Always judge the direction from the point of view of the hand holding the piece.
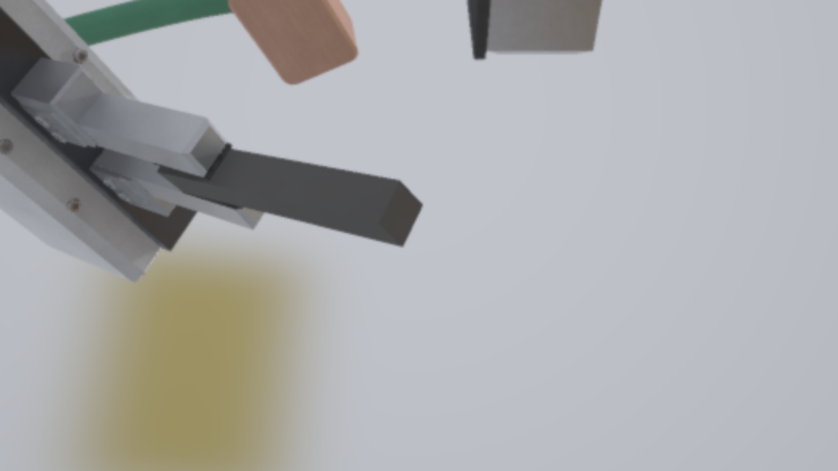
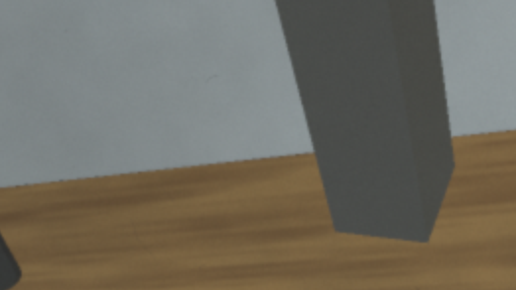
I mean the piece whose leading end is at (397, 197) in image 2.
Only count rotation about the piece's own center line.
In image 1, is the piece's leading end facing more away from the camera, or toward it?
toward
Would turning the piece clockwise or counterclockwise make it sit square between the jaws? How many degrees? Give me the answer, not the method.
4 degrees counterclockwise
